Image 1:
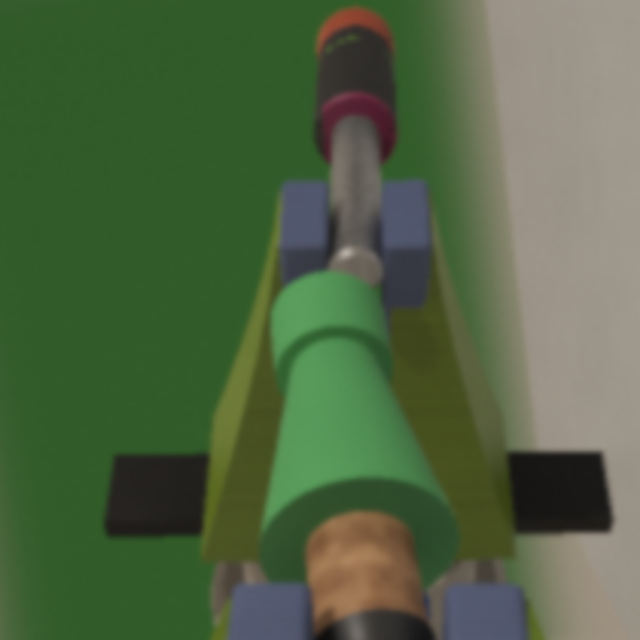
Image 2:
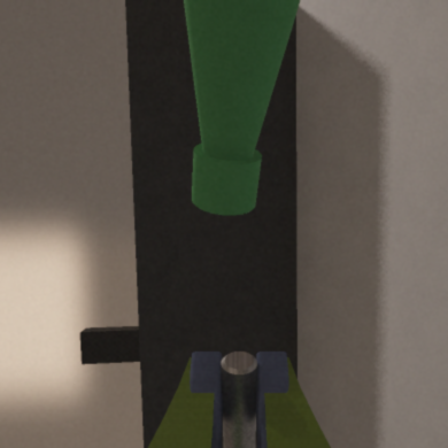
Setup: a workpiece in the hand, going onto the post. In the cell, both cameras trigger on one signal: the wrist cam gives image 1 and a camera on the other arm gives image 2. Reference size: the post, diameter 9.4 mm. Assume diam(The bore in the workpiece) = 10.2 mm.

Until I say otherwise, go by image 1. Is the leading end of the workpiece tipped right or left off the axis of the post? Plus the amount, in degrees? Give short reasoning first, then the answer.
Leading end at (327, 317)
50 mm back along its center line: (366, 593)
If it were straight, that would be at (318, 571)
The difference has a component of 48.0 px right
At about 9.21 px/mm, that's 48.0 / 9.21 = 5.2 mm
Its back end leans asin(5.2 / 50) = 6° that way, so its leading end points left
Answer: 6° left
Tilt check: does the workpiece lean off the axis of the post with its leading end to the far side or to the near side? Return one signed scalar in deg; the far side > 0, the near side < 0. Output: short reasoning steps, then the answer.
Leading end at (327, 317)
50 mm back along its center line: (366, 593)
If it were straight, that would be at (318, 571)
The difference has a component of 24.9 px to the far side
At about 6.52 px/mm, that's 24.9 / 6.52 = 3.8 mm
Its back end leans asin(3.8 / 50) = 4° that way, so its leading end points to the near side
Answer: -4
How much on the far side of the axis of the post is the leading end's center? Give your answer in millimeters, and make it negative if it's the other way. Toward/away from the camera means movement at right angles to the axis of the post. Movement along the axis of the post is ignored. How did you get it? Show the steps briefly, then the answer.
Image 1: leading end at (327, 317), post at (355, 274)
Image 2: leading end at (223, 202), post at (239, 359)
Let g be the gap along the axis, d the offset away from image 1's camera, and s the offset to the right in image 1
s ≈ -4.2 mm
In image 1 it looks 5.8 mm out along the axis: 0.51 g + 0.86 d + 0.02 s = 5.8
In image 2 it looks 38.3 mm out along the axis: 0.79 g - 0.61 d - 0.02 s = 38.3
Solving: g = 36.8 mm, d = -15.0 mm
Answer: -15.0
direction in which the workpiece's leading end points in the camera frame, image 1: [-0.11, -0.70, 0.70]
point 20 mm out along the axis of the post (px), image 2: (239, 292)
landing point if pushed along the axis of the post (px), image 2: (226, 327)
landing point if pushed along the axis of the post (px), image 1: (331, 193)
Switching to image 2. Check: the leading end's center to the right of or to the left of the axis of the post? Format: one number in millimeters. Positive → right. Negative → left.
-3.5
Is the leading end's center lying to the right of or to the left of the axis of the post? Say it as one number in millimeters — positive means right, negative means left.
-3.5
